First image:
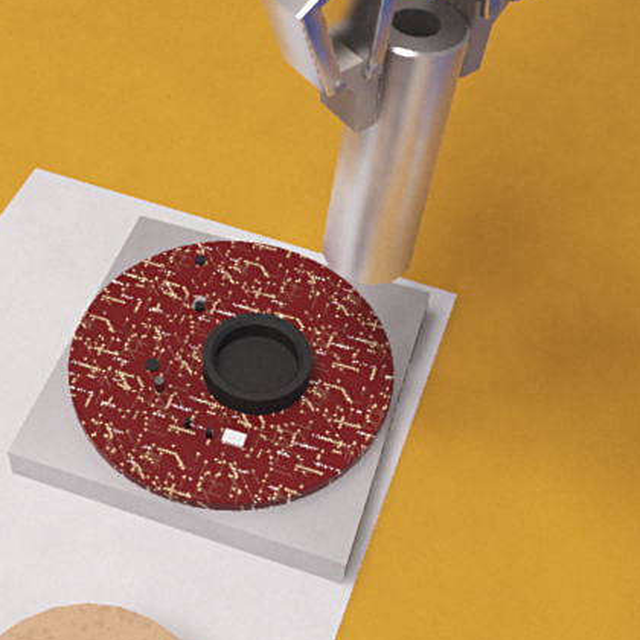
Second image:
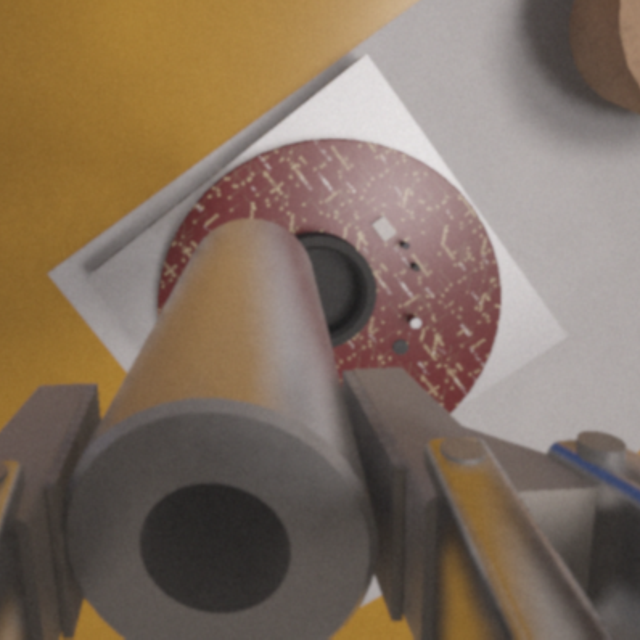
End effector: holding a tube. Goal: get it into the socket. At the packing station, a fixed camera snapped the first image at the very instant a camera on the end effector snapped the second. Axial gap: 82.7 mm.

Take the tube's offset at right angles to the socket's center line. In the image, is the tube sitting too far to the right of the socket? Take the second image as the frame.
No
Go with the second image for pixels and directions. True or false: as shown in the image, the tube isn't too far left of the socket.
False
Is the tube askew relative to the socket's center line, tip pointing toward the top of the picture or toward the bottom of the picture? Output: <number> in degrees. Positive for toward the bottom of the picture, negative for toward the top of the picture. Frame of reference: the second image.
-1
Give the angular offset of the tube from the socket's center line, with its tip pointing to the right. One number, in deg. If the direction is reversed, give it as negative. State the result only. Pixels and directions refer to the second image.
+4
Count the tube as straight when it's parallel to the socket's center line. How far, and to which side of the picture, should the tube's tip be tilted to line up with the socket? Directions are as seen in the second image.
4° to the left
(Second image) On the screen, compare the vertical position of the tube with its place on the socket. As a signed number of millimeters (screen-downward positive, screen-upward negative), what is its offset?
-29.2 mm
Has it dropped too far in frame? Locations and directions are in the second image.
No
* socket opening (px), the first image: (257, 355)
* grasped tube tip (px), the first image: (366, 252)
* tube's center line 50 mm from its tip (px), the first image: (386, 160)
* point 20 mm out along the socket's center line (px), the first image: (258, 329)
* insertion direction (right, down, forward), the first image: [0.02, 0.65, 0.76]
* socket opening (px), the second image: (317, 294)
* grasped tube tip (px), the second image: (250, 279)
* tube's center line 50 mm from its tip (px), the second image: (241, 344)
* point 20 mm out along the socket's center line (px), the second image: (323, 308)
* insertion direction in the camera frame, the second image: [0.03, -0.22, 0.97]
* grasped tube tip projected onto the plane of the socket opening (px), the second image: (245, 229)
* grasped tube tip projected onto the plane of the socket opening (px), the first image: (347, 369)
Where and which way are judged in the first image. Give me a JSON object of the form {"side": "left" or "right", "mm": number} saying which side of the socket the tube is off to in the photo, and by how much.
{"side": "right", "mm": 43.3}
